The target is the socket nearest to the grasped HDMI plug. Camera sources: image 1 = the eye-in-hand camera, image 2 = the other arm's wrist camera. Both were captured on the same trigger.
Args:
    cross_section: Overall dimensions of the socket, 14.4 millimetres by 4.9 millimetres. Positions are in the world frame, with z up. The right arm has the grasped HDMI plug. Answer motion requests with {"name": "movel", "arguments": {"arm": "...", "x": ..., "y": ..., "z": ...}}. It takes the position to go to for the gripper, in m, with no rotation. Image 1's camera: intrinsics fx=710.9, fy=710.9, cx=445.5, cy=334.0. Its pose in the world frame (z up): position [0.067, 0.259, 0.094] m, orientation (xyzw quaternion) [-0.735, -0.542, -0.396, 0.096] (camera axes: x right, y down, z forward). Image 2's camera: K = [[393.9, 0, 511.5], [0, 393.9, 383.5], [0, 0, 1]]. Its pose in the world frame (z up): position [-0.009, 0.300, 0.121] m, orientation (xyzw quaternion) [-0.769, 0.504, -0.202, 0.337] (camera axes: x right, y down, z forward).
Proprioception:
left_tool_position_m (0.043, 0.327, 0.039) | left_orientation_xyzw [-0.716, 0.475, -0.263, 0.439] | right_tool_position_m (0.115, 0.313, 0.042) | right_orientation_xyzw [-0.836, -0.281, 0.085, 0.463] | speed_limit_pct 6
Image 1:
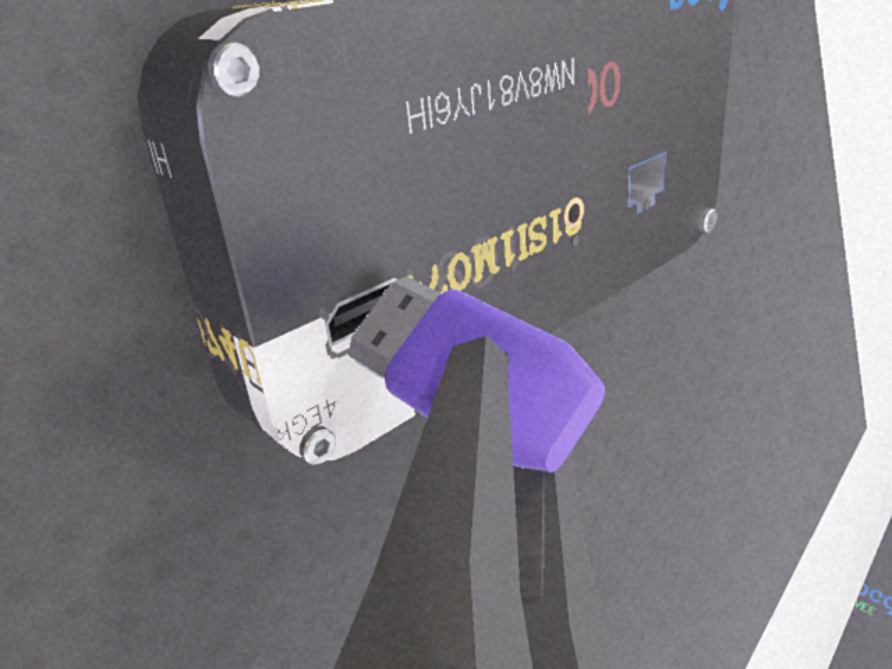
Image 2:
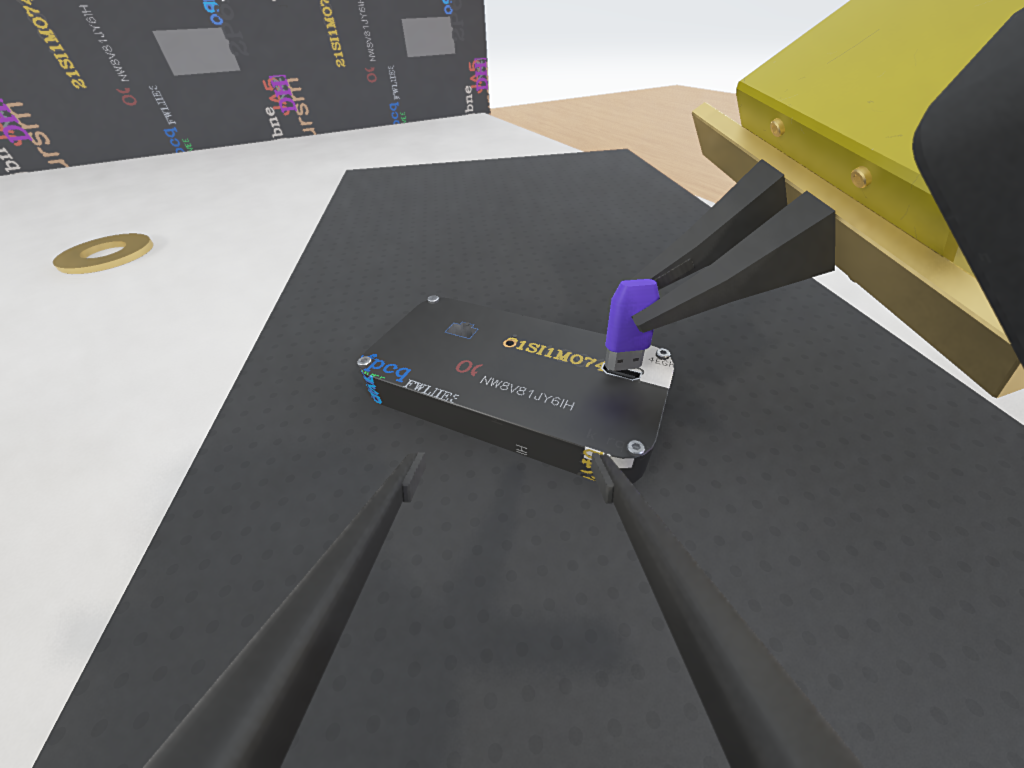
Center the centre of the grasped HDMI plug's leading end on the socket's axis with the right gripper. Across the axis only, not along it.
{"name": "movel", "arguments": {"arm": "right", "x": 0.115, "y": 0.314, "z": 0.042}}
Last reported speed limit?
6%
